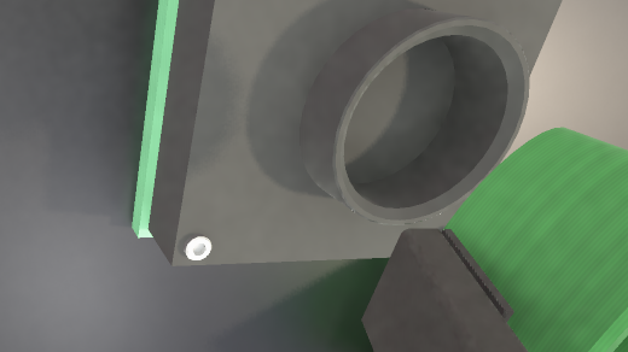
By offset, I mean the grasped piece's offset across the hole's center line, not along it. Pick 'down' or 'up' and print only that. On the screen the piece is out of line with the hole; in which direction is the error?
down

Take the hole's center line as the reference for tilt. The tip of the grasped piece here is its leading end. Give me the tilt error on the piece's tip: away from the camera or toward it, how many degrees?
Toward the camera, 21°

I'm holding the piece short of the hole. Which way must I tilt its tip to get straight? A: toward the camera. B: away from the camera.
B

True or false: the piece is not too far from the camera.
True

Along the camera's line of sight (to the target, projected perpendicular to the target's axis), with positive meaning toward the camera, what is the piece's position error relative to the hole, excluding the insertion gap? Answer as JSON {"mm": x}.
{"mm": 10.4}

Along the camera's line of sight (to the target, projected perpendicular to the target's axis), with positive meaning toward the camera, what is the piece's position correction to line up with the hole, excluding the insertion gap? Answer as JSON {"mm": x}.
{"mm": -10.4}
